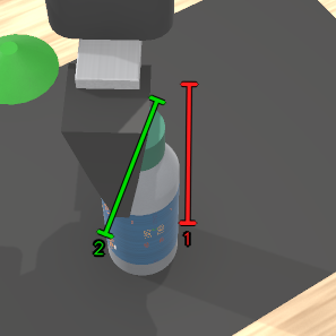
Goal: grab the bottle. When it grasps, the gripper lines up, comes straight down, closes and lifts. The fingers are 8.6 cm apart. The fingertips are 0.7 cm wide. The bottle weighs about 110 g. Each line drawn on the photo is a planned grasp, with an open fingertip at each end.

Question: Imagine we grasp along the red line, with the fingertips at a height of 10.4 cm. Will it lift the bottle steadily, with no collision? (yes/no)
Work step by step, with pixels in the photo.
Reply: Open fingertips: (187, 223) and (189, 84)
Way in: clear.
Between the pads: nothing. They close 0.8 cm to the side of it.
Answer: no
